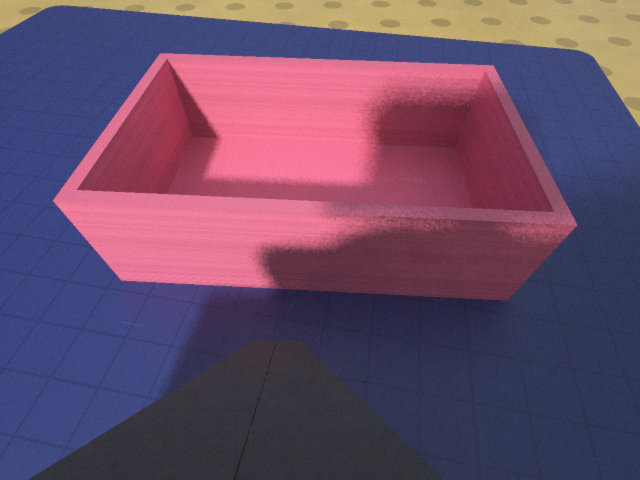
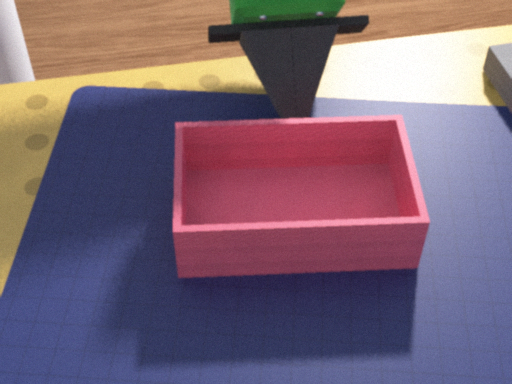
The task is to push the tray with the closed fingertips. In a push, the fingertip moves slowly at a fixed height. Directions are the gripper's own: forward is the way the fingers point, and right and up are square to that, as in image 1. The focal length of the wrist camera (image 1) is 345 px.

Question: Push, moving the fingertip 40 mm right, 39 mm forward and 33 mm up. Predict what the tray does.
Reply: It slides, and turns counterclockwise by about 25° (seen from above).
